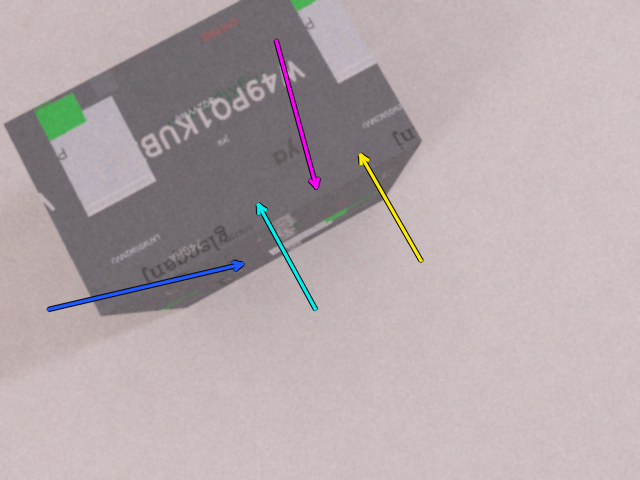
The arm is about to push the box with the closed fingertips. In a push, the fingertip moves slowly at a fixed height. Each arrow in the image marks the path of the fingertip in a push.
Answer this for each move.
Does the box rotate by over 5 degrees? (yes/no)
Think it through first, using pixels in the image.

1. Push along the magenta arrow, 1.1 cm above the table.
Center of mass: (238, 171)
Path: (276, 40) to (316, 187)
Looking along the push, its line passes 2.6 cm left of the center of mass.
Pushing on the left turns it clockwise.
Answer: yes
